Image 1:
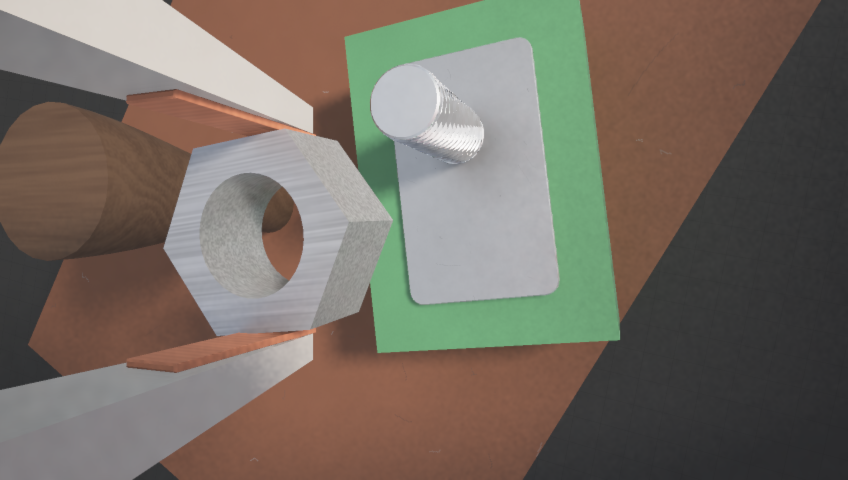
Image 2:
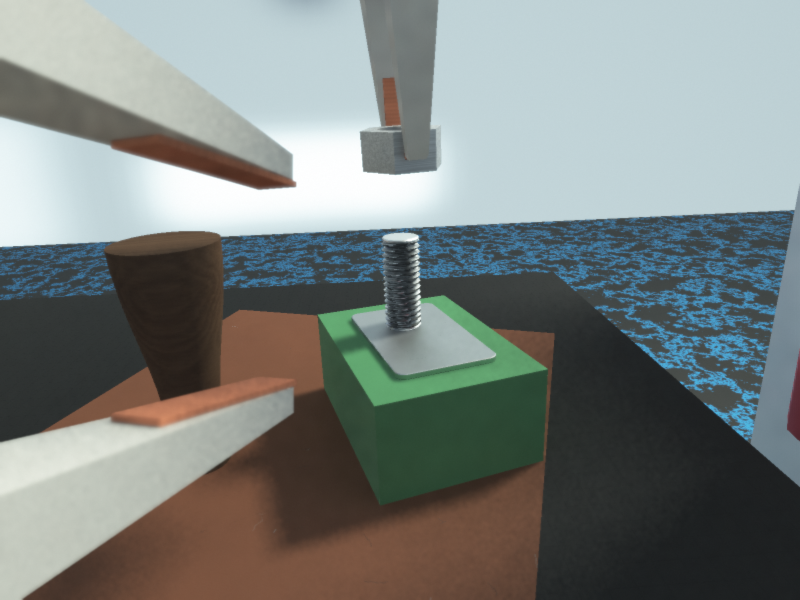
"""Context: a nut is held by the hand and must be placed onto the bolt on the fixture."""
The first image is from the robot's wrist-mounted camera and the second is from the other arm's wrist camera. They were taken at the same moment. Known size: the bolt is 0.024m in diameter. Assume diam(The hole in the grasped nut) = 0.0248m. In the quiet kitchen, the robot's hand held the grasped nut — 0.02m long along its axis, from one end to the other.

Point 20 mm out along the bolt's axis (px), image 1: (376, 84)
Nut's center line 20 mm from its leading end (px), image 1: (250, 235)
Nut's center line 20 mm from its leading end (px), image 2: (401, 128)
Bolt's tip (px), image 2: (400, 236)
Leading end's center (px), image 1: (306, 232)
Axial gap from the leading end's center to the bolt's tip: 46 mm
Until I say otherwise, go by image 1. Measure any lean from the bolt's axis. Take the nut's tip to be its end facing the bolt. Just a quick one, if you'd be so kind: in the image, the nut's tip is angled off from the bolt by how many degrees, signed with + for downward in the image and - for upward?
-3°
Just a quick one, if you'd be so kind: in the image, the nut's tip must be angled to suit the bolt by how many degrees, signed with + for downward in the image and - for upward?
+3°
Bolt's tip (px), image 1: (403, 101)
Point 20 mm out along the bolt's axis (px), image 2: (398, 204)
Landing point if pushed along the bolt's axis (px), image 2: (405, 252)
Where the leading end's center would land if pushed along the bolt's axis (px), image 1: (384, 234)
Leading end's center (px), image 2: (403, 168)
